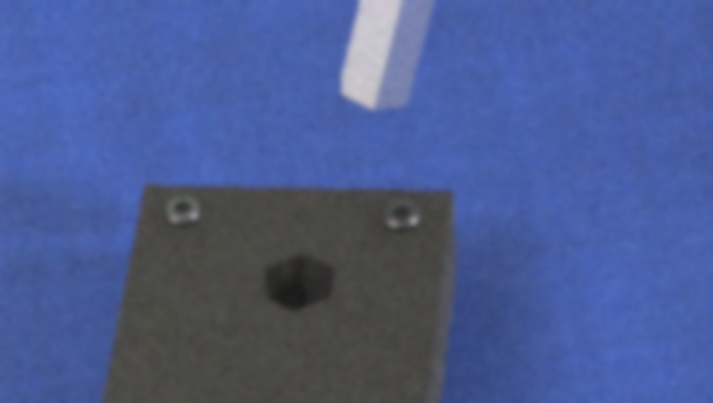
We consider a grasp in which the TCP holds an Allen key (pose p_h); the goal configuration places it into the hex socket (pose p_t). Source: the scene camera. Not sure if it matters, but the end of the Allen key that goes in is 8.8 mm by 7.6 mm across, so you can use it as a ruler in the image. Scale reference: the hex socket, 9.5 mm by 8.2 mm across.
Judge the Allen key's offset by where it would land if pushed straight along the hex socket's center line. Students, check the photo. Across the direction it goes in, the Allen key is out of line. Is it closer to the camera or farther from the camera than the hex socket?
Farther
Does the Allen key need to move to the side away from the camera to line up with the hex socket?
No
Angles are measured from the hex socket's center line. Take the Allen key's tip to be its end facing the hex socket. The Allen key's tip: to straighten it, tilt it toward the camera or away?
Away, by 11°.
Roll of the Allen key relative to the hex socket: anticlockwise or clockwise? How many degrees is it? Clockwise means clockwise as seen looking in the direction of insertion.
4 degrees anticlockwise
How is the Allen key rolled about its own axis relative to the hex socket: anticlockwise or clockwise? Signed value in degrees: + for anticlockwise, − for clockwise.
4
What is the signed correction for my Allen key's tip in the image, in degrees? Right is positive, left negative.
16°
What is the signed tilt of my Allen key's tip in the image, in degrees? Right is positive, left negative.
-16°
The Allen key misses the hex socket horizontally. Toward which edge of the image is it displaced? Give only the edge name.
right
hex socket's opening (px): [298, 282]
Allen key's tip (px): [373, 93]
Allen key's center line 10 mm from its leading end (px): [392, 17]
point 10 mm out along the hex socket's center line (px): [292, 218]
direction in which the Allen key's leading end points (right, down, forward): [-0.17, 0.73, 0.67]
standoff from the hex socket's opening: 11 mm
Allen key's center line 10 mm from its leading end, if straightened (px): [368, 26]
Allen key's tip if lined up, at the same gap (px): [291, 211]
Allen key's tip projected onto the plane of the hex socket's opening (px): [378, 165]
